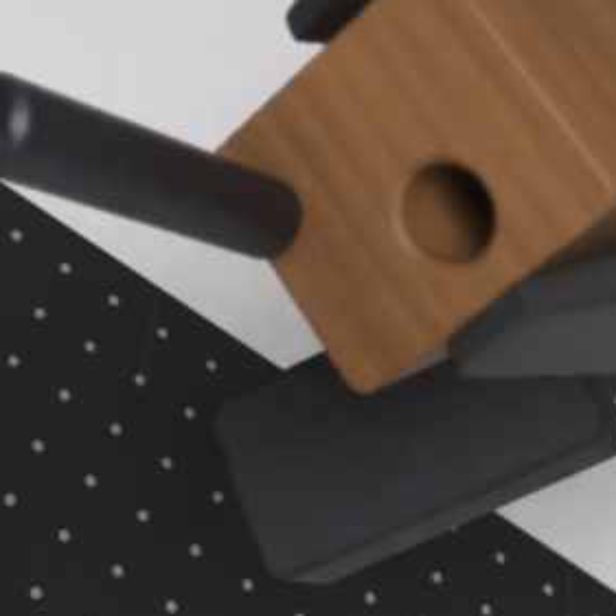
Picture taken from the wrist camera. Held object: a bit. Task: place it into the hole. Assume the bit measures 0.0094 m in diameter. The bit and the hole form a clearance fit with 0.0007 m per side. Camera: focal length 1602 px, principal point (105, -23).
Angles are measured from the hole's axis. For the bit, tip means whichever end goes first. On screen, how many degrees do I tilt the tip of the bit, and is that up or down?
18°, up
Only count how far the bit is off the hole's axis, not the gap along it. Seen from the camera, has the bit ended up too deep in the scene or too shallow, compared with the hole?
Too deep
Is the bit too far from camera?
Yes
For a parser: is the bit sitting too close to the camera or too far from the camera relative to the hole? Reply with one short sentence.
It is too far from the camera.
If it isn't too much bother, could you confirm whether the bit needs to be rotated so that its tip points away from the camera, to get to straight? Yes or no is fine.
No
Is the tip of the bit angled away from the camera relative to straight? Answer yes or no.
yes
